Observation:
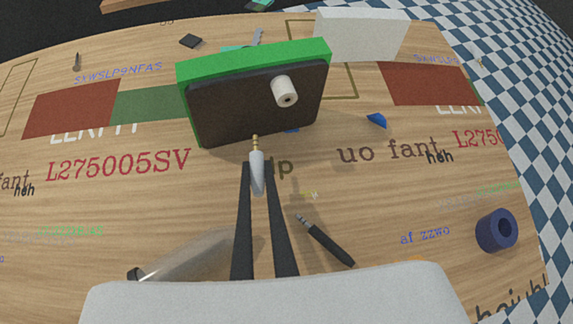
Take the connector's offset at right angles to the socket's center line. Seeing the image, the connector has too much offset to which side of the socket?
The left
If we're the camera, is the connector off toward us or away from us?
away from us
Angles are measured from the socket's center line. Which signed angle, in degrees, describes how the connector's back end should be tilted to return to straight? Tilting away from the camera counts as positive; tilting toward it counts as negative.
+5°
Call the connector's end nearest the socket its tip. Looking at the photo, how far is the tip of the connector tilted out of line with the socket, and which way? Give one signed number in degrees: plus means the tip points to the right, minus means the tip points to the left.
11°
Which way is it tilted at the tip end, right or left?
right
